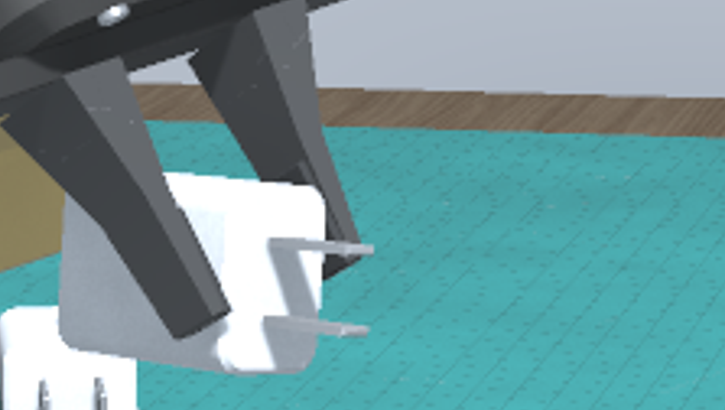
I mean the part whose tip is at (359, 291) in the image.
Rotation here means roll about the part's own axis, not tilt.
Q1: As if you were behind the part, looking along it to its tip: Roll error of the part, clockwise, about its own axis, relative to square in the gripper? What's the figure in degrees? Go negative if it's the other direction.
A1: -16.2

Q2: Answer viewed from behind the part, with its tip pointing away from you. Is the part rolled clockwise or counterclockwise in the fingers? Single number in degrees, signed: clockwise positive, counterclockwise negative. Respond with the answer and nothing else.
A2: -16.2

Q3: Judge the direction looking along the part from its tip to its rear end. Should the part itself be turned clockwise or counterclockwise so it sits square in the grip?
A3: Counterclockwise
